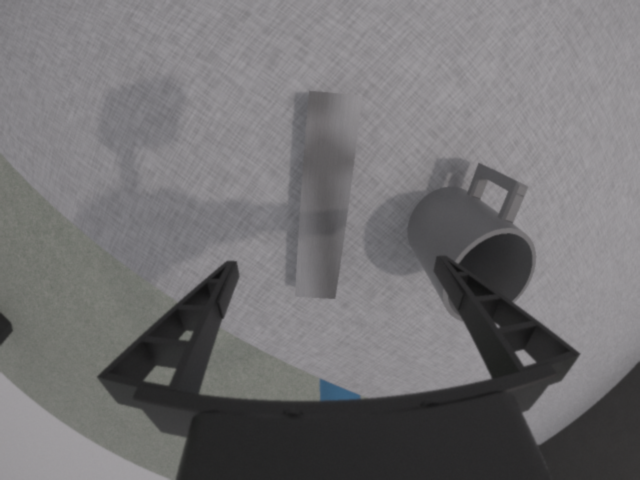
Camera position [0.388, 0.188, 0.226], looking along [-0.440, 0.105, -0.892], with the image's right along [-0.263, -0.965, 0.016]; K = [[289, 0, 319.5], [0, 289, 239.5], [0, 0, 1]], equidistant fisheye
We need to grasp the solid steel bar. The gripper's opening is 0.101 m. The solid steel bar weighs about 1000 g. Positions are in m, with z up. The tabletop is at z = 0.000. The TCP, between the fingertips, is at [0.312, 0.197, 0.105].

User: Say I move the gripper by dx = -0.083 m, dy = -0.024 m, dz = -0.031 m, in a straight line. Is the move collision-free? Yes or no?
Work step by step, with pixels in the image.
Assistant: Path of the gripper's tip: [338, 267] to [391, 326]
Height above the table: 0.105 m to 0.074 m
After 0.054 m, a finger hits the mug at [446, 307].
Answer: No
